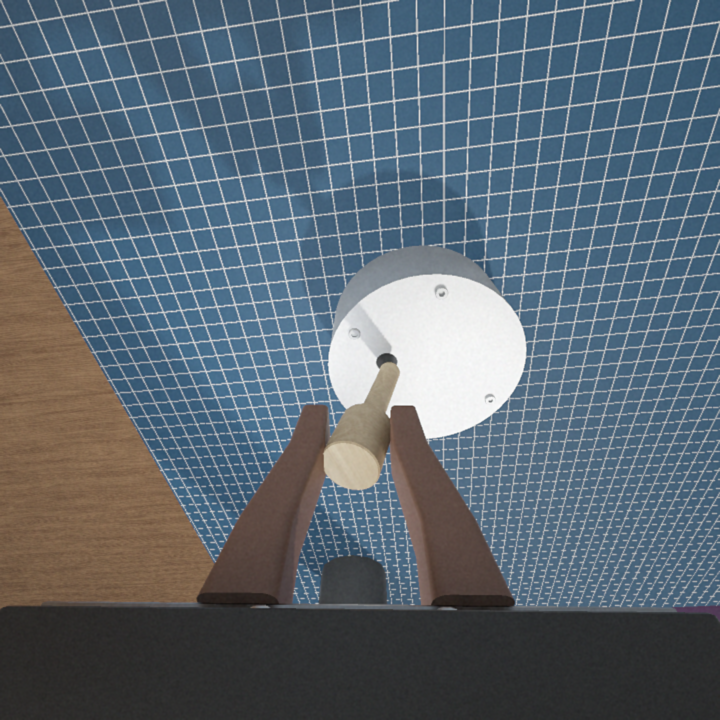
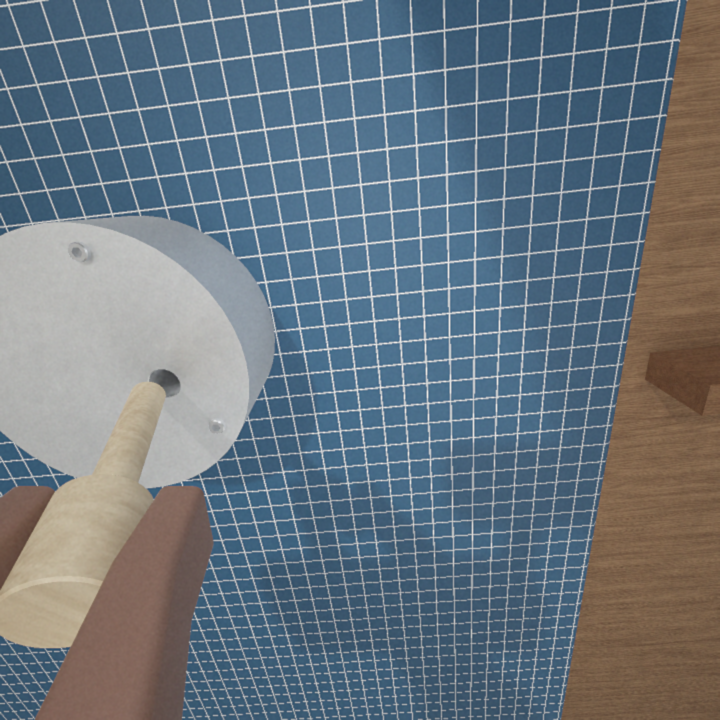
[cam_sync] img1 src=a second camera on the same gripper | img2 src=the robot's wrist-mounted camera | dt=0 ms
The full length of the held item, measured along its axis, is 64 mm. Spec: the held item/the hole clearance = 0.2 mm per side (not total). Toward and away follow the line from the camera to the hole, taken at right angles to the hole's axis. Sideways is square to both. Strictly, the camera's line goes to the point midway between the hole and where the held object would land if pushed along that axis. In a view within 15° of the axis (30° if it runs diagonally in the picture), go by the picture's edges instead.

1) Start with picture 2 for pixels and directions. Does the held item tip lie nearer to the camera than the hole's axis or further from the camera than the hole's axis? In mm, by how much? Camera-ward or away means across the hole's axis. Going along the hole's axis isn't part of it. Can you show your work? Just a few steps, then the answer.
Picture 2: tip at (148, 395), hole at (164, 383)
Picture 1: tip at (390, 371), hole at (386, 362)
Let g be the gap along the axis, d the offset away from picture 2's camera, and s the offset downward in picture 2
s ≈ -0.8 mm
In picture 2 it looks 5.3 mm out along the axis: 0.6 g + 0.8 d = 5.3
In picture 1 it looks 4.4 mm out along the axis: 0.55 g - 0.48 d - 0.68 s = 4.4
Solving: g = 7.7 mm, d = 0.8 mm
So: Further, 0.8 mm
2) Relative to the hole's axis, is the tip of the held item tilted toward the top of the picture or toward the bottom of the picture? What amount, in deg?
Up, 14 degrees
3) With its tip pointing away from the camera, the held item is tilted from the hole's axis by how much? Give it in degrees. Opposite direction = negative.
7
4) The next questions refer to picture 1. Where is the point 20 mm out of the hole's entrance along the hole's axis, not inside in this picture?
(388, 388)
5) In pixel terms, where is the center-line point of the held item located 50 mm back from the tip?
(361, 438)
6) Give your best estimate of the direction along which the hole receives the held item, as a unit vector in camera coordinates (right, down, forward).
[0.01, -0.54, 0.84]
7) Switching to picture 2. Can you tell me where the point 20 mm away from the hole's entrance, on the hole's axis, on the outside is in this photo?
(130, 416)
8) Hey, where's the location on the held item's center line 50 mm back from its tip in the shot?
(91, 539)
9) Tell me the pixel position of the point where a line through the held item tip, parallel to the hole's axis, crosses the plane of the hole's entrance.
(160, 383)
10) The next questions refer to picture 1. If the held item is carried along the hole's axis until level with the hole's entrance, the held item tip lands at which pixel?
(389, 362)
